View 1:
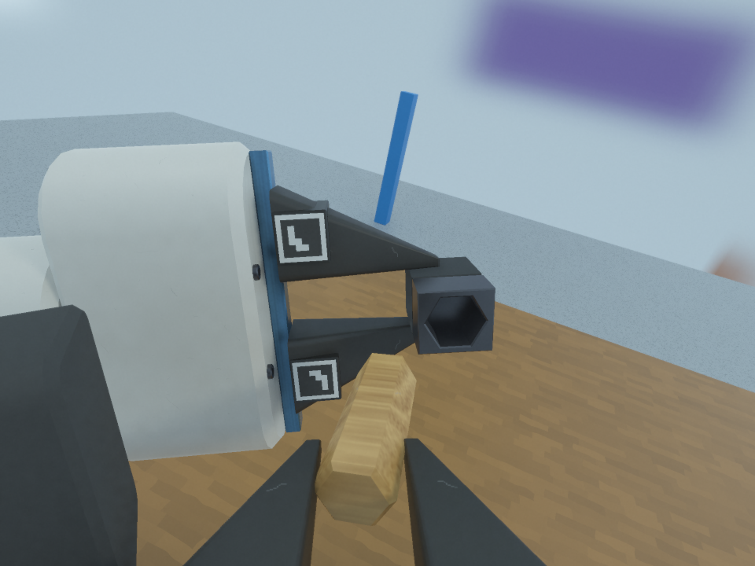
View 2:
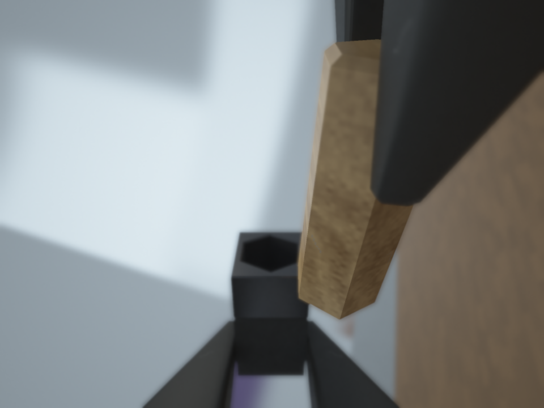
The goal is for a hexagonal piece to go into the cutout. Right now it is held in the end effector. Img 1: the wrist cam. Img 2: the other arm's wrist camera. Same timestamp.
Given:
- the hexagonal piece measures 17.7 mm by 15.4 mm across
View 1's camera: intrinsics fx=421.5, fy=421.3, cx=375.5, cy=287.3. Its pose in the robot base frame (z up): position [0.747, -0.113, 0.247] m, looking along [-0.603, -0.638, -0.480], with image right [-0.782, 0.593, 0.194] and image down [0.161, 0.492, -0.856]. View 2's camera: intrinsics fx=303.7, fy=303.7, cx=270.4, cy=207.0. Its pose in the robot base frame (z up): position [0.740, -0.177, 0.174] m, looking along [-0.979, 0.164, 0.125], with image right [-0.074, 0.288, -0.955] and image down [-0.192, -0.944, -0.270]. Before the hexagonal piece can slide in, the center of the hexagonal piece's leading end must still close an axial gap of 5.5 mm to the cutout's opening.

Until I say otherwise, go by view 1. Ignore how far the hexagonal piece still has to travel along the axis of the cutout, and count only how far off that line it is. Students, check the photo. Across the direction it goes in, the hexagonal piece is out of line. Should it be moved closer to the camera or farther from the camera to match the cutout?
Closer

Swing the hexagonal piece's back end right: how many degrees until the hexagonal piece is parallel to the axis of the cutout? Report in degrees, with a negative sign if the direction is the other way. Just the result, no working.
+12

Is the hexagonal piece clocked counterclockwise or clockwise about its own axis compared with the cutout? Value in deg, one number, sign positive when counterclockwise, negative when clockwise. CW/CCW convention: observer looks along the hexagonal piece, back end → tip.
-3
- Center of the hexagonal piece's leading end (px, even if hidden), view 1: [387, 375]
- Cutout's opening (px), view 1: [456, 322]
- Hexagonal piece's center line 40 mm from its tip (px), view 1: [358, 476]
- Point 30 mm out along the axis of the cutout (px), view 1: [483, 373]
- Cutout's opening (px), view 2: [270, 251]
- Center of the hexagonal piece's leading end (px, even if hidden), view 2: [333, 286]
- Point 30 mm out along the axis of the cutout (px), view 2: [270, 148]
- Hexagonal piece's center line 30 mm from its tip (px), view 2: [363, 163]
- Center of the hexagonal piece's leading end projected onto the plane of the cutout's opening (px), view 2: [331, 305]
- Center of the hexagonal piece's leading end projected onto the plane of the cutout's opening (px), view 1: [386, 365]

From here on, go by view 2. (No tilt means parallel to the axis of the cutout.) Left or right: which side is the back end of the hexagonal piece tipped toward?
Right

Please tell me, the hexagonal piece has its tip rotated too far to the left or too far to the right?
Too far to the left.

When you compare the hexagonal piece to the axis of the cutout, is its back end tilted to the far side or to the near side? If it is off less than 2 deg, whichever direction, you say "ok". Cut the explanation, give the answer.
Near side

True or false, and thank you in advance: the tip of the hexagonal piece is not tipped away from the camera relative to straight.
False
